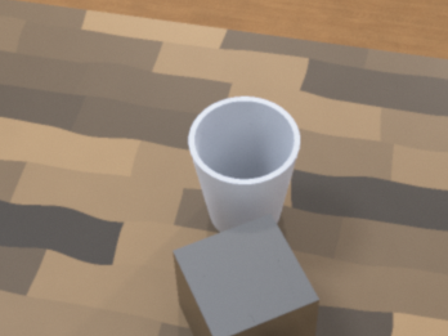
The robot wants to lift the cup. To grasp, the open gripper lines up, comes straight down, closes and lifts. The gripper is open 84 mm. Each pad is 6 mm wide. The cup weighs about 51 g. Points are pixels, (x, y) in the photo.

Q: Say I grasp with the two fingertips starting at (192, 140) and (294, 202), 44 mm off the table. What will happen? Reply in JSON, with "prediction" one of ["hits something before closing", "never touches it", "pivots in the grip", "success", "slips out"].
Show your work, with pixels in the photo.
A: Way in: clear.
The fingers overlap it by 36 mm from their tips.
Width at the pads: 69 mm
Once gripped, the pads press on it head-on.
Weight: about 51 g
Center of mass: (244, 178), 1 mm horizontally from the middle of where it's gripped
The pads can hold that.
Answer: {"prediction": "success"}
